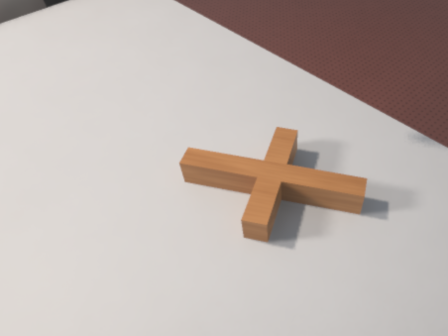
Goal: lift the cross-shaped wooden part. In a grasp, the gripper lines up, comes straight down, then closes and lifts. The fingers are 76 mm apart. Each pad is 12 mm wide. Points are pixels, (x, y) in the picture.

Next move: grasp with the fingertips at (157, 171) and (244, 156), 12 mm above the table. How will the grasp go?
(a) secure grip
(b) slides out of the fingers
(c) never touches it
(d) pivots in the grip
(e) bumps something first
b
